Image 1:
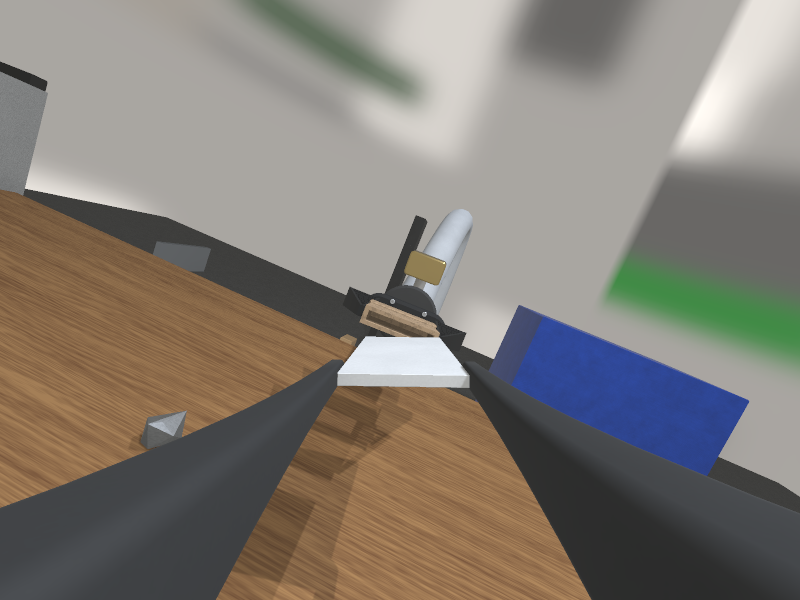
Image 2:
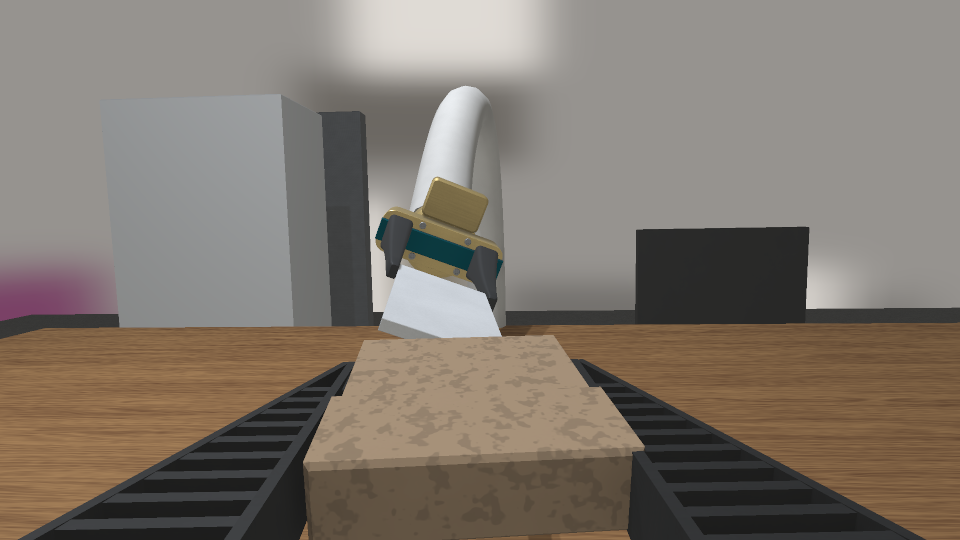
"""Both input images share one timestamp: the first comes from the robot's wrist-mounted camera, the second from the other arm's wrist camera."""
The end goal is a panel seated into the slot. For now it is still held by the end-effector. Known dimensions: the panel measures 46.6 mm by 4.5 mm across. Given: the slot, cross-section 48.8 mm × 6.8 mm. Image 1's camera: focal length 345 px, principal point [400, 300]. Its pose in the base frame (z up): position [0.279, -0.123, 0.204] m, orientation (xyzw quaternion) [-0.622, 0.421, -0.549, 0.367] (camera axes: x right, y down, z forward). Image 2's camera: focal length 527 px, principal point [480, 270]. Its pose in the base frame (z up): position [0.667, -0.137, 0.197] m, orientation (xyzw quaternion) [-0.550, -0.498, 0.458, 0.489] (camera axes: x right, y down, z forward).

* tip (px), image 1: [402, 340]
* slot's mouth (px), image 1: [399, 327]
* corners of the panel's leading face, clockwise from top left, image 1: [365, 336], [439, 337], [439, 344], [365, 343]
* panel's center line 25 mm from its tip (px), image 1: [402, 347]
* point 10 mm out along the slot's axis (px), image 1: [399, 329]
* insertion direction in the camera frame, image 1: [0.00, -0.03, 1.00]
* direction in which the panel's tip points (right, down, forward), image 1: [0.01, -0.03, 1.00]
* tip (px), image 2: [445, 345]
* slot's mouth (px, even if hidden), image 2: [460, 359]
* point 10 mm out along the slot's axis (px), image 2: [458, 347]
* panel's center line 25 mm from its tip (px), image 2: [444, 323]
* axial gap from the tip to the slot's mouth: 24 mm
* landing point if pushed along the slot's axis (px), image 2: [447, 373]
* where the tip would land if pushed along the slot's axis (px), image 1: [402, 335]

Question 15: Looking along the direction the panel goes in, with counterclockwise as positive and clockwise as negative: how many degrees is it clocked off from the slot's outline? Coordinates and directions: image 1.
21°

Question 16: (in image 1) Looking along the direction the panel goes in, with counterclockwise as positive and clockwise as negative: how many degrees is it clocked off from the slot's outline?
21°

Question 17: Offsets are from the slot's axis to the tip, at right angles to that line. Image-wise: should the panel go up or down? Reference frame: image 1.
Up

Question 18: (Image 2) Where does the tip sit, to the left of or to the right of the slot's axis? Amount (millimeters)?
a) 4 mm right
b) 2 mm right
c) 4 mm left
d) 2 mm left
c
